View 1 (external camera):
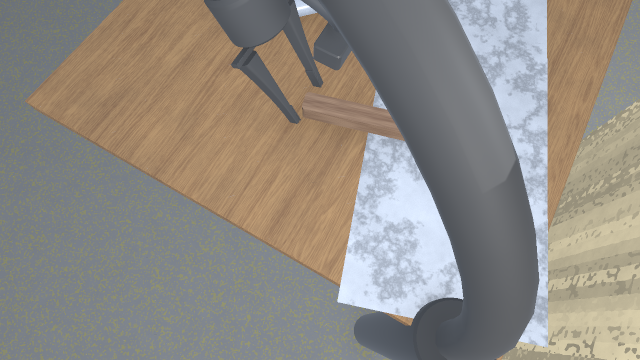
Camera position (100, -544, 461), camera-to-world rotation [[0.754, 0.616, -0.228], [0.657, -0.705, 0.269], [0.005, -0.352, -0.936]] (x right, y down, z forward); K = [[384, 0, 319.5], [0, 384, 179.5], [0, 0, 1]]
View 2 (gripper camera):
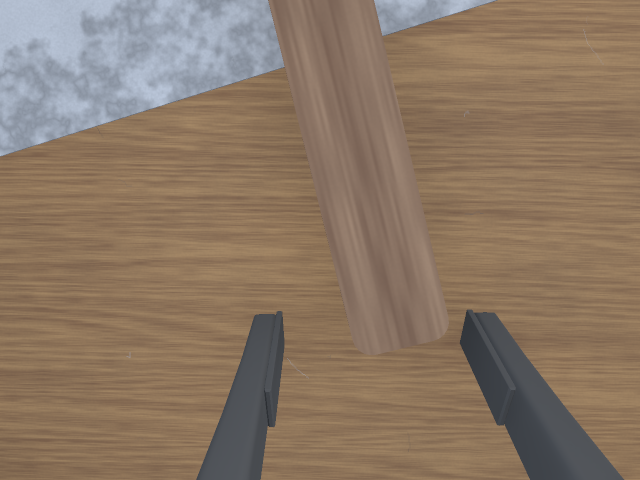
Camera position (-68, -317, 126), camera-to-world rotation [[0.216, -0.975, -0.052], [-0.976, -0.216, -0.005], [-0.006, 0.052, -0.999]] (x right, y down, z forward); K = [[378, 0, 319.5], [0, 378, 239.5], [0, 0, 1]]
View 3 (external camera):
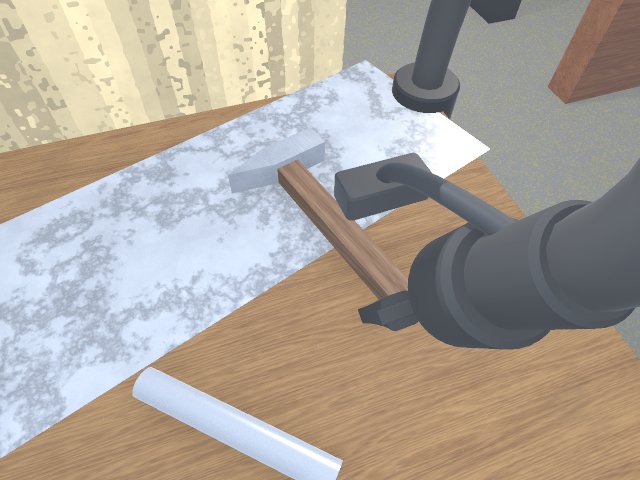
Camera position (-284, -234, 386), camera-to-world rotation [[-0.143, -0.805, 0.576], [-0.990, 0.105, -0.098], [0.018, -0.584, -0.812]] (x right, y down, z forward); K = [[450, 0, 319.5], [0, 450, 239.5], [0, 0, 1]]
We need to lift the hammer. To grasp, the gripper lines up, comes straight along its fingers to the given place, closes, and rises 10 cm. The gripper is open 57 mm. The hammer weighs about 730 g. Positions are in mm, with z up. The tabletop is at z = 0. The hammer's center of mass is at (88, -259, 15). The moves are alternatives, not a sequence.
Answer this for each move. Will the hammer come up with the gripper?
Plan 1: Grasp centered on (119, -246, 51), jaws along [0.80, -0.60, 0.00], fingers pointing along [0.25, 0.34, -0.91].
No
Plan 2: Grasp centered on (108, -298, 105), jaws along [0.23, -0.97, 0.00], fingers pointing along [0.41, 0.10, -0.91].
No
